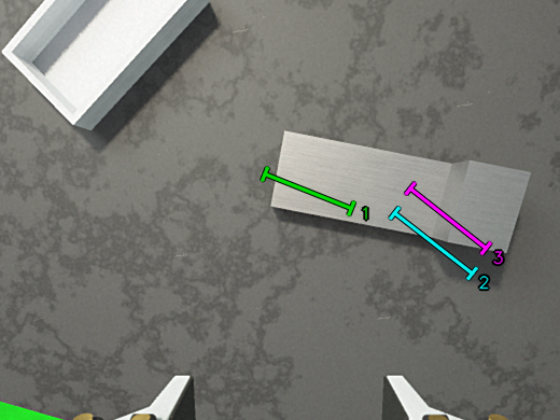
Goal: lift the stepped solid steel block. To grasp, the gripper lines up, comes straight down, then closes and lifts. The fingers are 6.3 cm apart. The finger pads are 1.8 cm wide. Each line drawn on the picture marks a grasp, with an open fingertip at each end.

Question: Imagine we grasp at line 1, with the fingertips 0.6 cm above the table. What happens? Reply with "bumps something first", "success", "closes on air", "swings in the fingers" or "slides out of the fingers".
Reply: bumps something first
